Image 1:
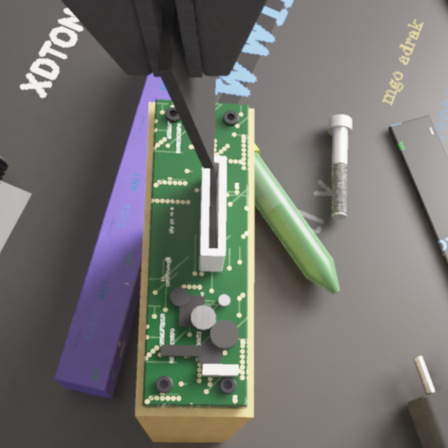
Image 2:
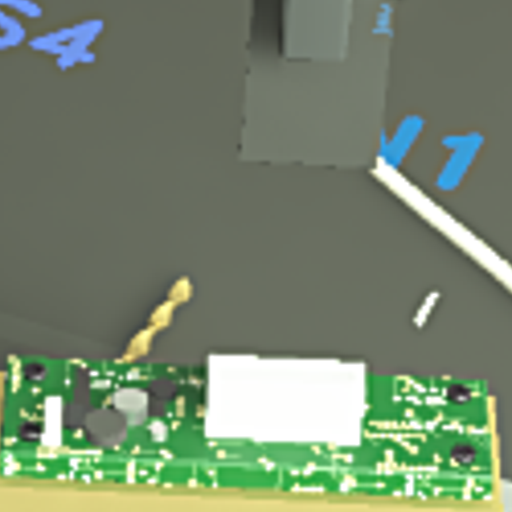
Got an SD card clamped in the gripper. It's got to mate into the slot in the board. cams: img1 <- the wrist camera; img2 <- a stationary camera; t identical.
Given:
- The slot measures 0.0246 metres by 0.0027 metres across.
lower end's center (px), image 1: (210, 114)
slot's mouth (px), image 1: (214, 204)
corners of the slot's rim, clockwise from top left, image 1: (209, 161), (219, 162), (218, 248), (208, 248)
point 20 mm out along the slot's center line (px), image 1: (218, 171)
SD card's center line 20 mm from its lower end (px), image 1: (186, 51)
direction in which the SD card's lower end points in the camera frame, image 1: [0.13, 0.25, 0.96]
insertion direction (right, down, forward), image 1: [-0.12, 0.24, 0.96]
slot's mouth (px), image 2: (287, 370)
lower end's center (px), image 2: (308, 163)
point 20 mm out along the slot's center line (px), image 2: (295, 284)
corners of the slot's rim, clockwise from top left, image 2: (219, 362), (354, 369), (355, 379), (219, 372)
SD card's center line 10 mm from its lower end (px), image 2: (313, 109)
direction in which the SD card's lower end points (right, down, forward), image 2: [-0.07, 0.90, 0.44]
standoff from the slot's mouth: 44 mm
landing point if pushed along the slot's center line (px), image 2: (289, 360)
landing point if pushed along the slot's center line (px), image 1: (202, 202)
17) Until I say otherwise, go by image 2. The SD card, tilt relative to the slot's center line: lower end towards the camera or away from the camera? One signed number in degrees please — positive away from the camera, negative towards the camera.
-14
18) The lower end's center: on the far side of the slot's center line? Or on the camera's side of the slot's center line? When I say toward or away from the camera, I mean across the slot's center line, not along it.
far side
